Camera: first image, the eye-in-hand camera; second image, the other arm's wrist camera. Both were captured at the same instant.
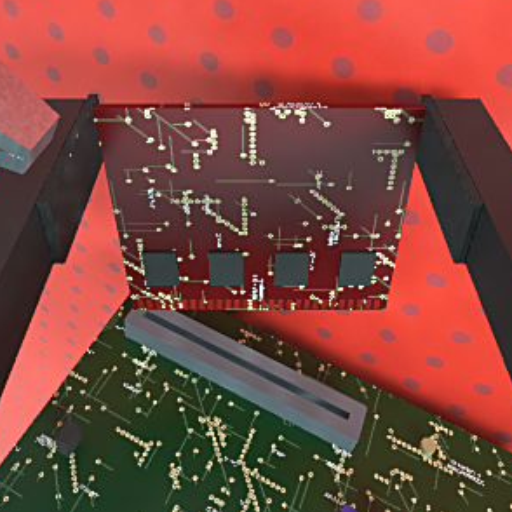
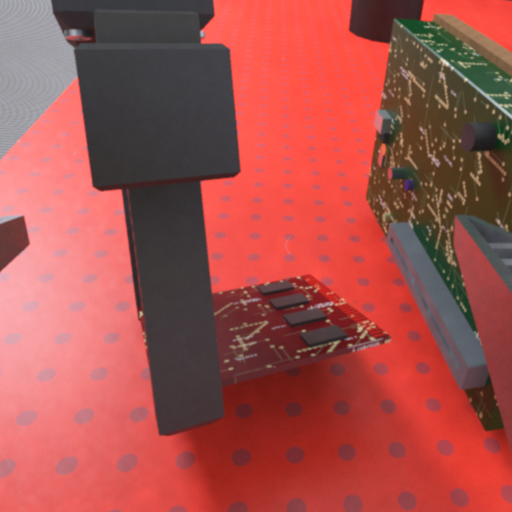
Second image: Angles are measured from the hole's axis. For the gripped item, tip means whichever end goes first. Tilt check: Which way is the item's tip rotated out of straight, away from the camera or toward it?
The tip is rotated 6° away from the camera.
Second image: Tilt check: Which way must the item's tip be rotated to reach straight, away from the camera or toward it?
The tip must be rotated 6° toward the camera.
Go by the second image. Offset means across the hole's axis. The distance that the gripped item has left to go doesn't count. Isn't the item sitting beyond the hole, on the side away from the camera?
Yes
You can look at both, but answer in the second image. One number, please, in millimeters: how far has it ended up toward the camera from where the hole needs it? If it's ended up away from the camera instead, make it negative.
-1.3 mm
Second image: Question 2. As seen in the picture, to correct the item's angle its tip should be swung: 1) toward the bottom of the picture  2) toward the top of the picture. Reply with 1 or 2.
1
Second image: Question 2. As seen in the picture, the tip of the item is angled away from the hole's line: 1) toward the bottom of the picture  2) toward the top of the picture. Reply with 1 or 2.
2
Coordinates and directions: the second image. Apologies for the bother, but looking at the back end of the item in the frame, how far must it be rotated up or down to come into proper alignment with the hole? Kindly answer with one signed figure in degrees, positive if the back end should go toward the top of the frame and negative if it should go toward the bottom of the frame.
+7°
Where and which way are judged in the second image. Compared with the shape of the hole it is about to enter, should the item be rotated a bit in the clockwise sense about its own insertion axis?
Yes
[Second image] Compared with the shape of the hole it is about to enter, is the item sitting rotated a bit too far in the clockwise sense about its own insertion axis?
No
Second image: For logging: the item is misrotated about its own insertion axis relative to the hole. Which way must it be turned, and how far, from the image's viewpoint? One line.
clockwise 23 degrees
